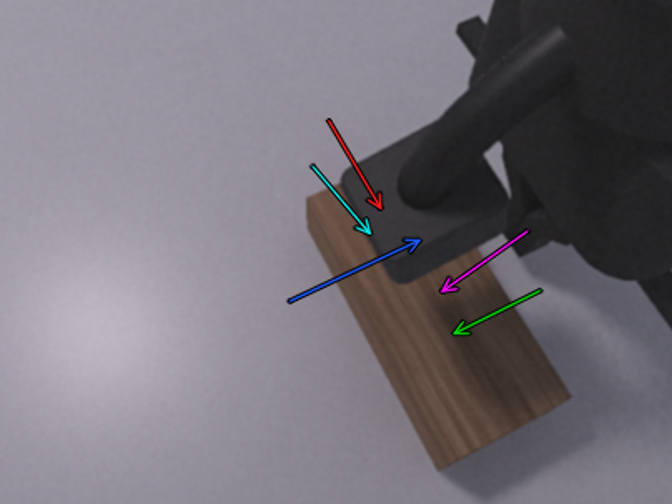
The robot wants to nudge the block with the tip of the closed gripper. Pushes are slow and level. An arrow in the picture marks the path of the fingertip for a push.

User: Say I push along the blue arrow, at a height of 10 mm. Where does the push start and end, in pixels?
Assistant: From (289, 301) to (419, 240)

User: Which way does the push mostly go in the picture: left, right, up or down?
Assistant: right

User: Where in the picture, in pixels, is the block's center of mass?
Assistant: (425, 303)

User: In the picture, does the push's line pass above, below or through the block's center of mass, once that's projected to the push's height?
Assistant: Above it

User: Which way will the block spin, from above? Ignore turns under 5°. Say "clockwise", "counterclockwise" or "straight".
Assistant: clockwise
